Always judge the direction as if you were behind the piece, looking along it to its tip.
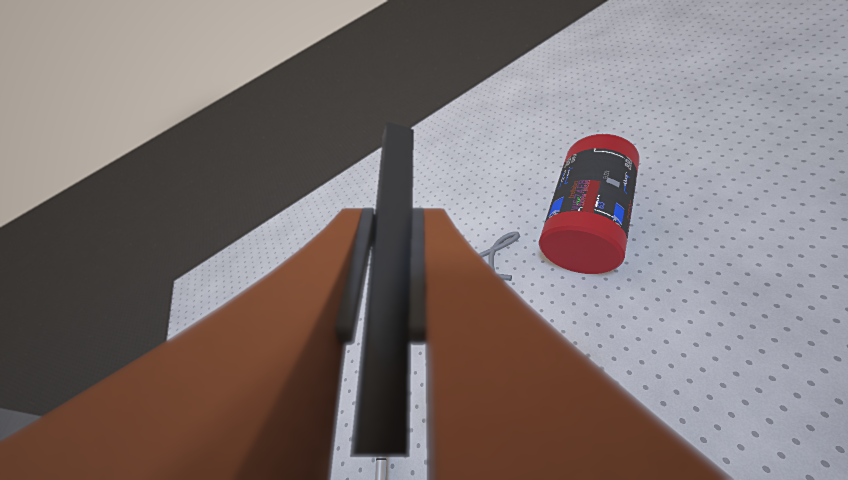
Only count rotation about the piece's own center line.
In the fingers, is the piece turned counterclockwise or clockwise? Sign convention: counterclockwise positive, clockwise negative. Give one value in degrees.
-19
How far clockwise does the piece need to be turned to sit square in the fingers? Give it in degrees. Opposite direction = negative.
-19
